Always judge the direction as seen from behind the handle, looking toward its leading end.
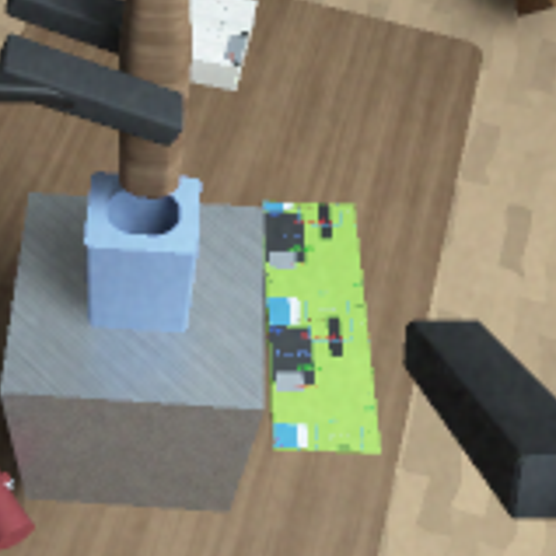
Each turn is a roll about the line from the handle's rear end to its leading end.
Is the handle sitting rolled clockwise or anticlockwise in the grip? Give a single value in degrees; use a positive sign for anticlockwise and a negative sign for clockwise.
-1
